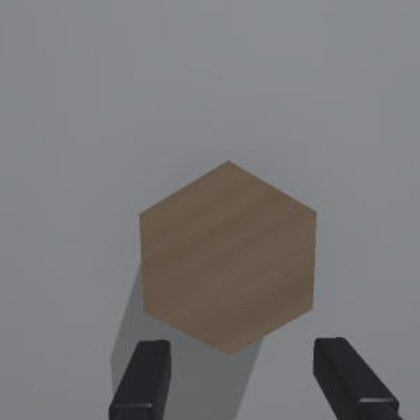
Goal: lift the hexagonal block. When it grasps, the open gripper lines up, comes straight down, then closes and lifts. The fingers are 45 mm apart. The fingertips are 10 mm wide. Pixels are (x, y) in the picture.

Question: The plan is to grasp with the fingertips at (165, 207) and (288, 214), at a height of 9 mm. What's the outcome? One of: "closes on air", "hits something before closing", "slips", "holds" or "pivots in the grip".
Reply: hits something before closing
